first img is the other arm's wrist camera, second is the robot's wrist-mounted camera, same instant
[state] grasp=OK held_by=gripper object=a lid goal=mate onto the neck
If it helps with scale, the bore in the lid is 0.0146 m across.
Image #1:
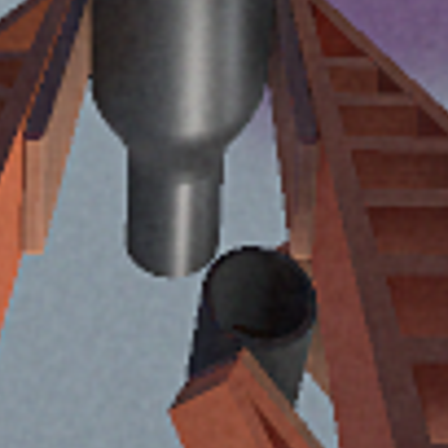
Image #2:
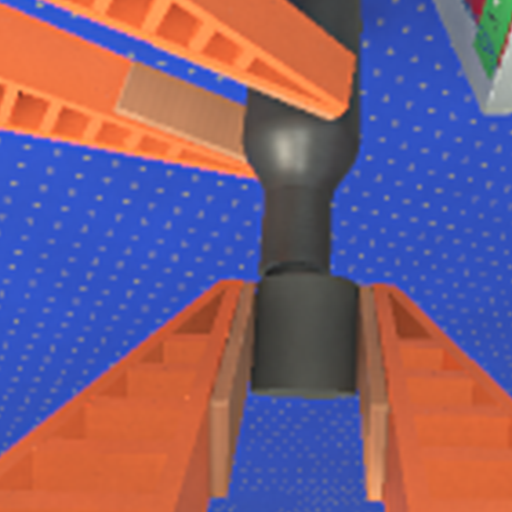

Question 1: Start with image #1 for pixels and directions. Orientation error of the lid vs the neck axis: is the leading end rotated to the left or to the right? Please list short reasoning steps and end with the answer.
Leading end at (260, 293)
10 mm back along its center line: (250, 344)
If it were straight, that would be at (257, 348)
The difference has a component of 7.0 px to the left
At about 6.71 px/mm, that's 7.0 / 6.71 = 1.0 mm
Its rear end leans asin(1.0 / 10) = 6° that way, so its leading end points to the right
Answer: Right
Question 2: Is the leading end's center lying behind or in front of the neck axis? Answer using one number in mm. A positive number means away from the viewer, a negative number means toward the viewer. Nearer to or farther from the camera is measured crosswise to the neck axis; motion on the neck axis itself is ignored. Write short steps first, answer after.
Image #1: leading end at (260, 293), neck at (173, 241)
Image #2: leading end at (308, 283), neck at (294, 275)
Let g be the gap along the axis, d the offset away from image #1's camera, and s the offset to the right in image #1
s ≈ 13.2 mm
In image #1 it looks 6.7 mm out along the axis: 0.73 g - 0.69 d + 0.04 s = 6.7
In image #2 it looks 1.3 mm out along the axis: 0.94 g + 0.12 d - 0.3 s = 1.3
Solving: g = 5.9 mm, d = -2.7 mm
Answer: -2.7
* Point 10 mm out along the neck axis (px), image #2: (291, 328)
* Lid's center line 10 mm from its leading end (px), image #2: (305, 344)
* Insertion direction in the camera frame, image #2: [0.01, -0.85, 0.53]
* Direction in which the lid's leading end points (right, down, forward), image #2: [0.02, -0.90, 0.43]
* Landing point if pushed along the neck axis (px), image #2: (309, 250)
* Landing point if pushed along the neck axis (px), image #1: (263, 260)
